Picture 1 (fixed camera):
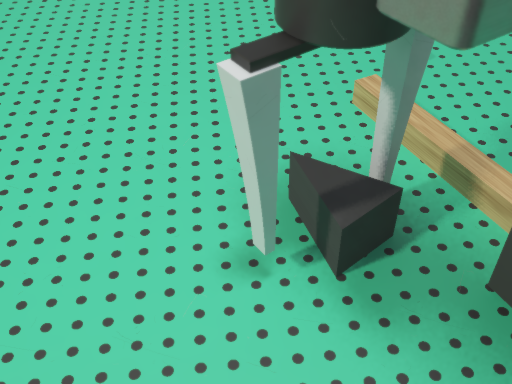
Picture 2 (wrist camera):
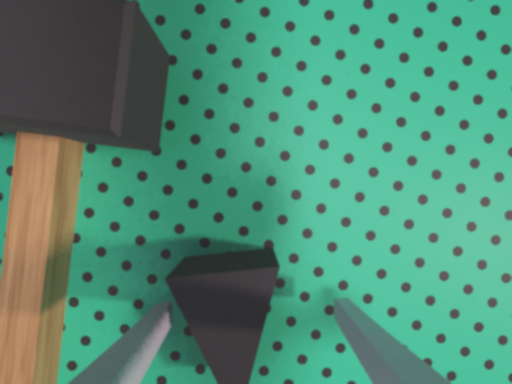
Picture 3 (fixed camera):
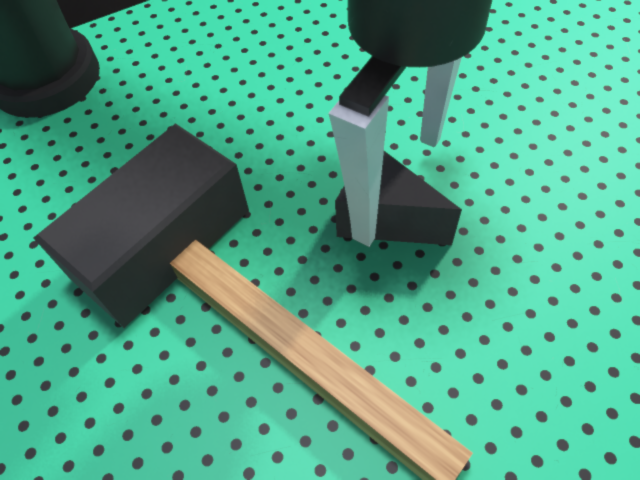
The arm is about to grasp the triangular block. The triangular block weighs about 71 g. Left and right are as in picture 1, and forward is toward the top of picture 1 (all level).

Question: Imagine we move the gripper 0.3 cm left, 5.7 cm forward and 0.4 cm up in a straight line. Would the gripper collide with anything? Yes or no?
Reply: No
